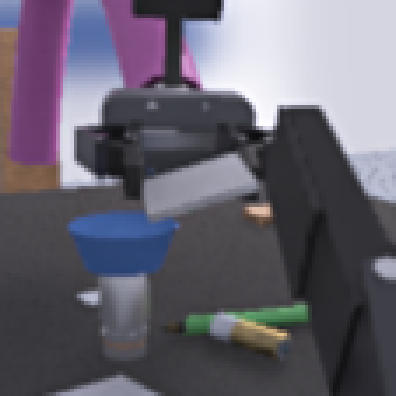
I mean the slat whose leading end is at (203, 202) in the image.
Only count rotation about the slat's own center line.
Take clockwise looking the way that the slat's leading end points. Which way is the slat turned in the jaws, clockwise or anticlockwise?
Clockwise

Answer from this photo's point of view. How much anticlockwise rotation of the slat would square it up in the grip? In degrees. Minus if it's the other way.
-18
